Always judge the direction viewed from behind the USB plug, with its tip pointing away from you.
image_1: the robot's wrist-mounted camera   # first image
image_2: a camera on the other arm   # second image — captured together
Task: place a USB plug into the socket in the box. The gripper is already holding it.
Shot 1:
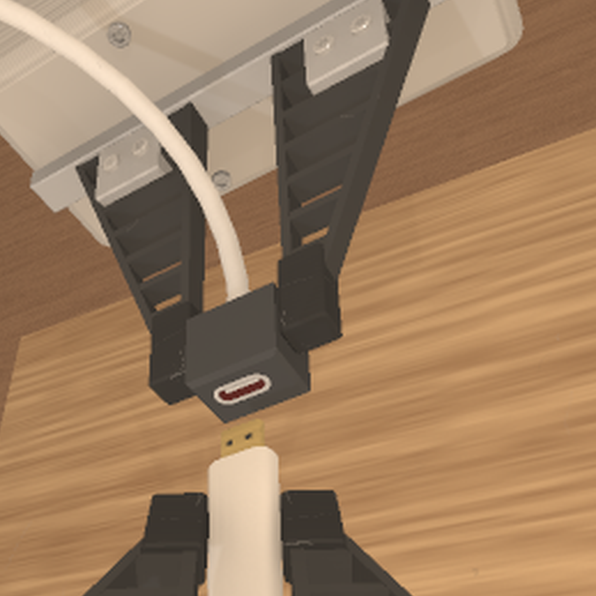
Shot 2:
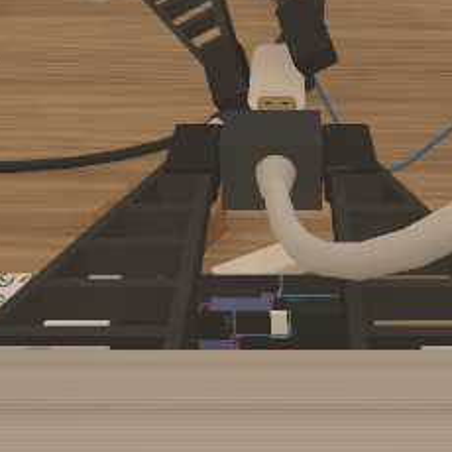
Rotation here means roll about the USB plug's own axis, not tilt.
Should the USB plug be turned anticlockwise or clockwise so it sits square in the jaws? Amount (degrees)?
clockwise, 28.7°
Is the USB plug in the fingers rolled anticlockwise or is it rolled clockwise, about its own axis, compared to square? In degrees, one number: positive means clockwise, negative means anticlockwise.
-28.7
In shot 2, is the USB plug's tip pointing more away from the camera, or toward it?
toward
